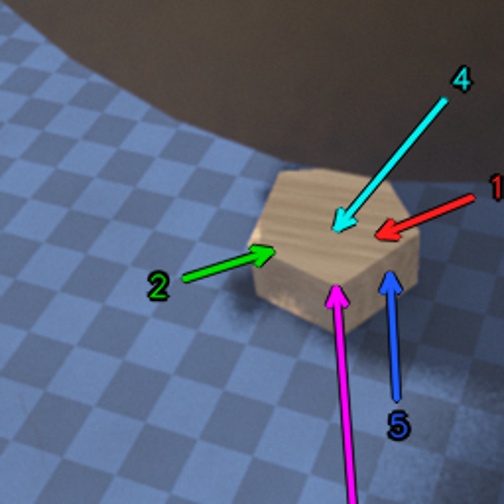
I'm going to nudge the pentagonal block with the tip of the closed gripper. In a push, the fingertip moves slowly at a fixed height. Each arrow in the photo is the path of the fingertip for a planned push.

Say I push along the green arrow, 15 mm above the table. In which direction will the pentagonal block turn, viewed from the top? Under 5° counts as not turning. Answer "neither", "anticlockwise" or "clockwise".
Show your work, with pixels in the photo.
The push goes from (185, 278) to (270, 251).
In the photo, it goes mostly right.
The center of mass is at (334, 244). Projected to the push's height, it's at (333, 229).
The push's line passes through the center of mass.
Pushing right, through the center of mass, slides it with almost no turn.
Answer: neither
